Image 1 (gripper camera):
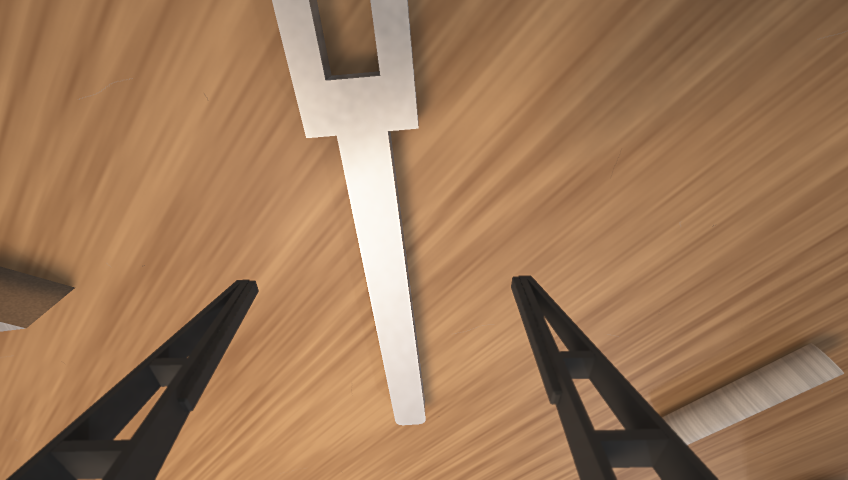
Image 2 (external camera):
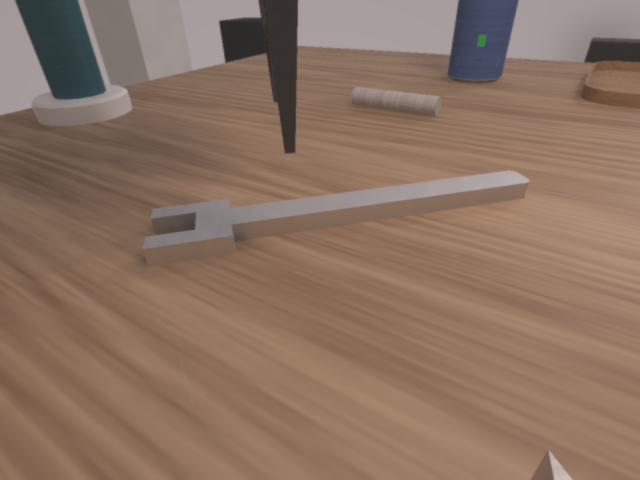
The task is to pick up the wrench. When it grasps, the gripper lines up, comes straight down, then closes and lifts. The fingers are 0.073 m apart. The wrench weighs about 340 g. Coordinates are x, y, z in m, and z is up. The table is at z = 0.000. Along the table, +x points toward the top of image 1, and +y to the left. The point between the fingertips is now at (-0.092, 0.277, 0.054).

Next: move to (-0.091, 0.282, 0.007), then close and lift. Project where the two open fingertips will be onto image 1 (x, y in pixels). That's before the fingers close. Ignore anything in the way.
(286, 209) and (472, 207)

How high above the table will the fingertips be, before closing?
0.007 m

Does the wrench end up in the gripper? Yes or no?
Yes

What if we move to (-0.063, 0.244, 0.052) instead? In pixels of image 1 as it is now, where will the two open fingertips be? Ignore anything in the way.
(364, 188) and (652, 185)
